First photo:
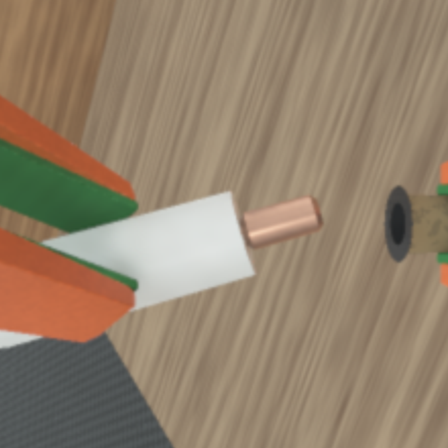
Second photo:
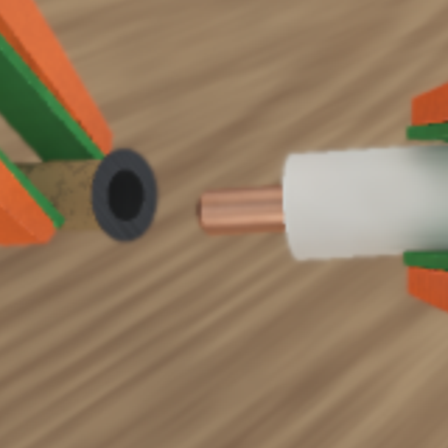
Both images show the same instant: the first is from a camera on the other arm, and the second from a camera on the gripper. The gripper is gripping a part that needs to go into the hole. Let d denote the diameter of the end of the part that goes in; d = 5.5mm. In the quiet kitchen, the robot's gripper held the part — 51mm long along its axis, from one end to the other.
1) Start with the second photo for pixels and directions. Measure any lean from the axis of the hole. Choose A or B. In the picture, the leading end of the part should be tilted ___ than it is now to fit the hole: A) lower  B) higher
B
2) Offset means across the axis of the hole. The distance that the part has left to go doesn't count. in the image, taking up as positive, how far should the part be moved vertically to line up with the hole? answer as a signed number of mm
+2.2 mm
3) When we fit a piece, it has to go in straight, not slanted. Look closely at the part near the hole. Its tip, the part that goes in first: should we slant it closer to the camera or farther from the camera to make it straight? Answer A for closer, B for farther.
B
